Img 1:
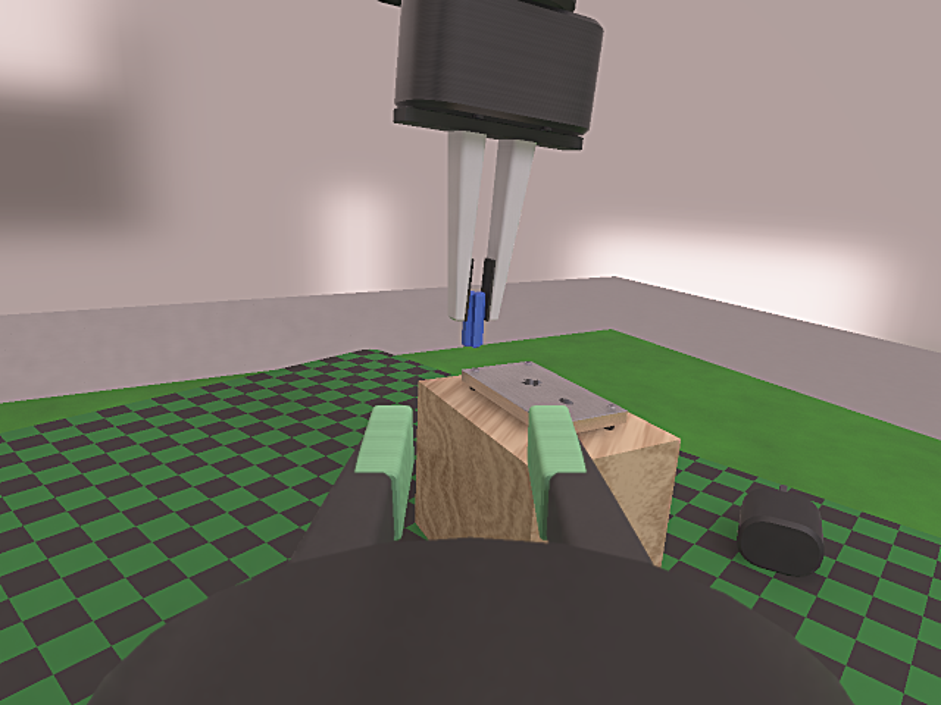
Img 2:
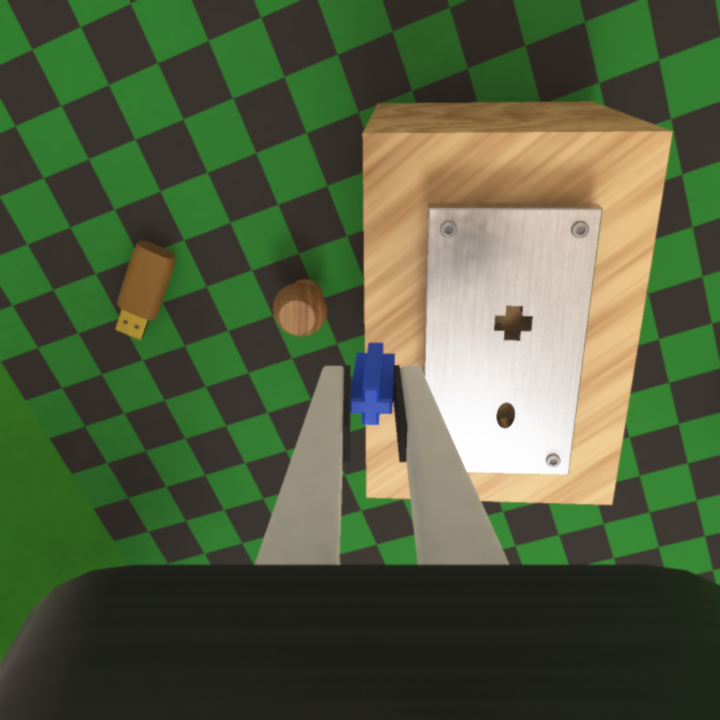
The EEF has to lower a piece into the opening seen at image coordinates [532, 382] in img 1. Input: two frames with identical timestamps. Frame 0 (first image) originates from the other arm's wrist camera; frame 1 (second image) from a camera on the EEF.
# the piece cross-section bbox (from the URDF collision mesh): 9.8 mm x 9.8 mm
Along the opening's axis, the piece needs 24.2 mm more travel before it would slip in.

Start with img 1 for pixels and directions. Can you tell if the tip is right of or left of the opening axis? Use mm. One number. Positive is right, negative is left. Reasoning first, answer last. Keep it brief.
Tip at [472, 345], opening at [532, 382]
Gap along the axis ≈ 24.2 mm
Pushed straight in, it lands at [469, 392]
Its miss has a component of 61.6 px left
Scale that way ≈ 1.95 px/mm
Offset = 61.6 / 1.95 = 31.6 mm
Answer: -31.6
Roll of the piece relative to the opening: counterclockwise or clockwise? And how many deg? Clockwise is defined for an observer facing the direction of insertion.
clockwise, 1°
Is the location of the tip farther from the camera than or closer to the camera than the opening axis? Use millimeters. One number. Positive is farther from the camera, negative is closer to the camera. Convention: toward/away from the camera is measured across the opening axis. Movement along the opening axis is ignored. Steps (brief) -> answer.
Img 1: tip at [472, 345], opening at [532, 382]
Img 2: tip at [375, 358], opening at [513, 323]
Let g be the gap along the axis, d the offset away from img 1's camera, and s the offset to the right in img 1
s ≈ -31.7 mm
In img 1 it looks 15.5 mm out along the axis: 0.95 g + 0.33 d + 0.02 s = 15.5
In img 2 it looks -35.6 mm across the axis (right is positive): 0.81 d + 0.59 s = -35.6
Solving: g = 24.2 mm, d = -20.9 mm
Answer: -20.9
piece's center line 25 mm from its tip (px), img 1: [474, 295]
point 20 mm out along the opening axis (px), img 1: [535, 346]
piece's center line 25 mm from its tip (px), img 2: [370, 404]
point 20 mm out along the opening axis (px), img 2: [523, 351]
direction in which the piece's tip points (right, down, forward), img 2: [0.07, -0.42, 0.91]
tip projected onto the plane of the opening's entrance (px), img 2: [379, 324]
